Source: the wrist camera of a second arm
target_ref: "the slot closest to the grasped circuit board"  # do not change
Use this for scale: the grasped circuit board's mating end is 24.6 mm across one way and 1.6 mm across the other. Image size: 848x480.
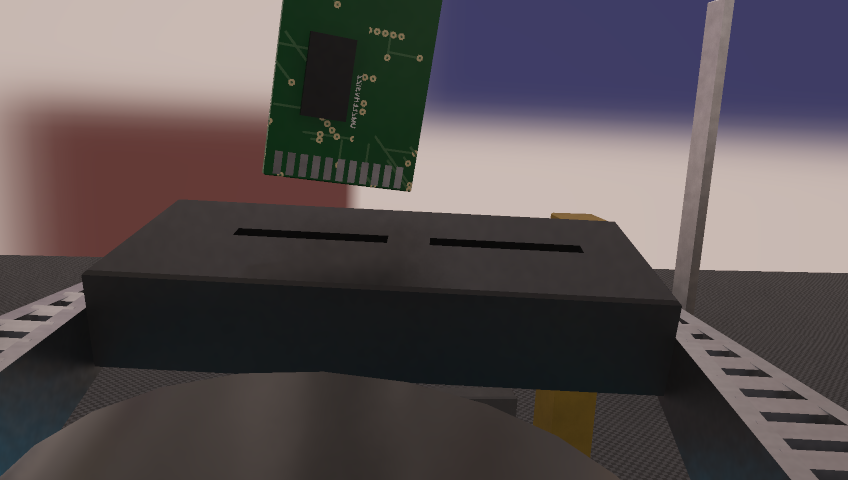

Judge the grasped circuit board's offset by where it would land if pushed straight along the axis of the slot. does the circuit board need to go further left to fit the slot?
yes
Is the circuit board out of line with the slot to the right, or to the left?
right
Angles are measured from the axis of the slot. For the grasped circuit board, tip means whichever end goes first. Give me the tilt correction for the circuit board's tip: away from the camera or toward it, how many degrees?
Away from the camera, 7°
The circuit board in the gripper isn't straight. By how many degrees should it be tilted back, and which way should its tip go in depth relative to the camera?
7°, tip away from the camera
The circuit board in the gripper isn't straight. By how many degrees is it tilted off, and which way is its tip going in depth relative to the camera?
7°, tip toward the camera
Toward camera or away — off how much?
4.9 mm toward the camera.
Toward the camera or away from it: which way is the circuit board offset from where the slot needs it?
Toward
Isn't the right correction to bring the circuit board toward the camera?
No
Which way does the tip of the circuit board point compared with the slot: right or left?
Left
